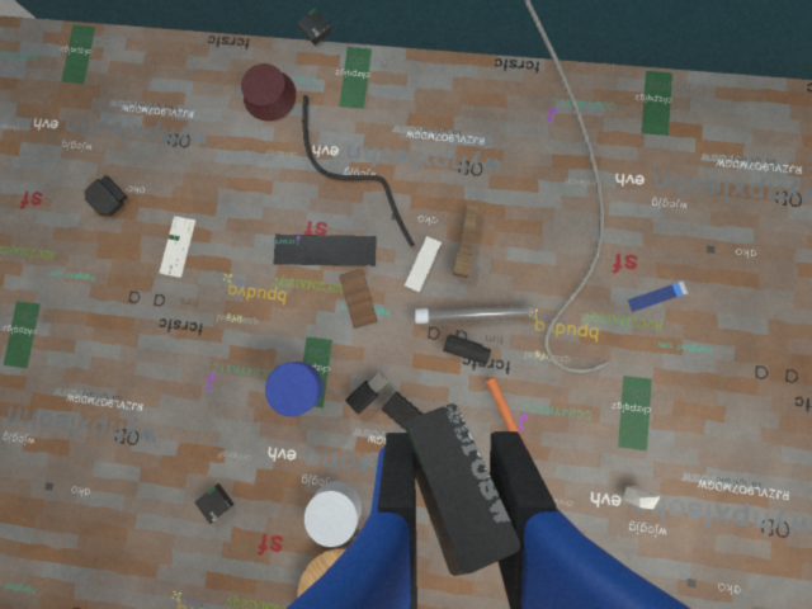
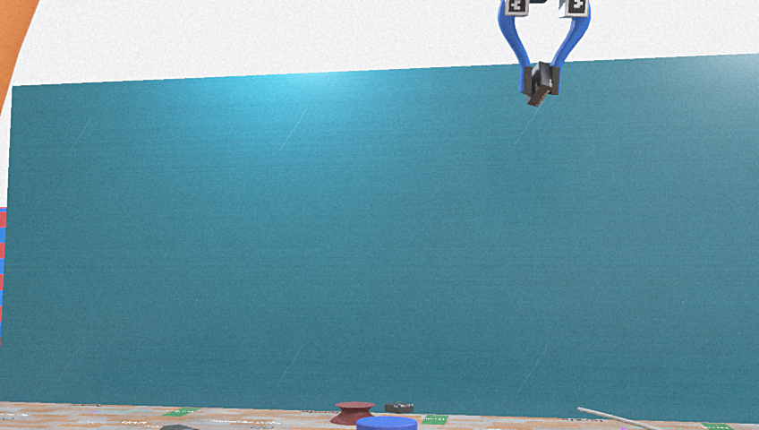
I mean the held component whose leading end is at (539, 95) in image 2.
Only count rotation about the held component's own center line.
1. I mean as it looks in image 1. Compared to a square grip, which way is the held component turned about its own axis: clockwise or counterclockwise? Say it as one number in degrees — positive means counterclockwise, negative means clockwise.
+20
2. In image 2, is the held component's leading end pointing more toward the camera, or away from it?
toward
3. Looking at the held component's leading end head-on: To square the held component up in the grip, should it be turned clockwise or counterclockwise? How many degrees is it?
counterclockwise, 20°
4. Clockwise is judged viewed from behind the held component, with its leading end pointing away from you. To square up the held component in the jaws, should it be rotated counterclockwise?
no
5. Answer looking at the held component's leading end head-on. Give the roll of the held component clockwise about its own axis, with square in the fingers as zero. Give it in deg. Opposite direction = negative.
+20
